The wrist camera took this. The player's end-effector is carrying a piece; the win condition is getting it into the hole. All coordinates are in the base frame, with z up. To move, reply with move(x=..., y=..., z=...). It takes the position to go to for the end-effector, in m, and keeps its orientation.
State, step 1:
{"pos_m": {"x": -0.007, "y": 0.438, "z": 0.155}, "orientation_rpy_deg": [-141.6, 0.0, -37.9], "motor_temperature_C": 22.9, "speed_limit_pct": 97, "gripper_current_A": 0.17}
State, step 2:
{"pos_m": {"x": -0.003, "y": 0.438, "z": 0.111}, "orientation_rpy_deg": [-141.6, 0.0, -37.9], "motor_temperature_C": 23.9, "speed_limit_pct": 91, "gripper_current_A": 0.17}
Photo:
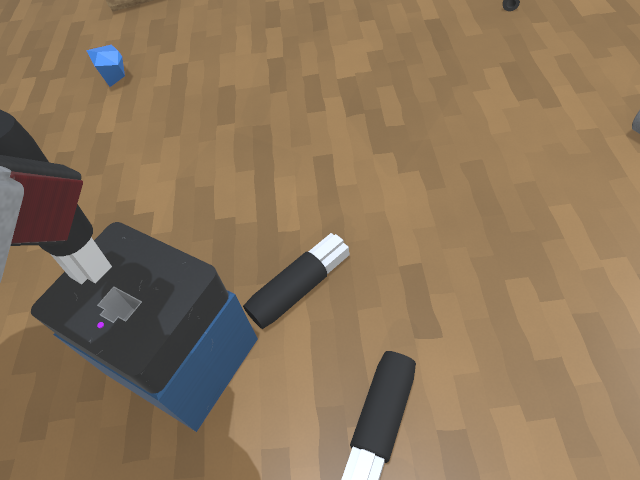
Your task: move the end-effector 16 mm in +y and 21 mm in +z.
move(x=-0.003, y=0.454, z=0.132)
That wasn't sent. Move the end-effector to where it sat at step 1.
move(x=-0.007, y=0.438, z=0.155)
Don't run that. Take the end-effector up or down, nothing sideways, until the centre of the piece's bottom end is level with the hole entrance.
move(x=-0.003, y=0.438, z=0.091)
